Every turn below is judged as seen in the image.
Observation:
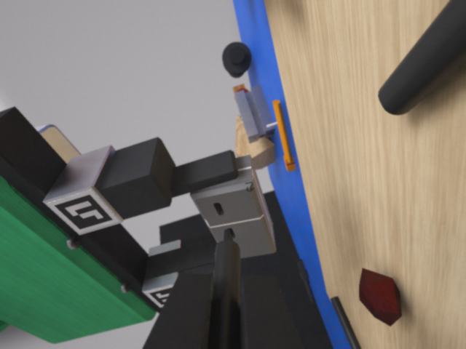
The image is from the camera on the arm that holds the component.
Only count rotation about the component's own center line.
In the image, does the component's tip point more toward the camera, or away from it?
Away
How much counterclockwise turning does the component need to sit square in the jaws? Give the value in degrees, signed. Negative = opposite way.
-16
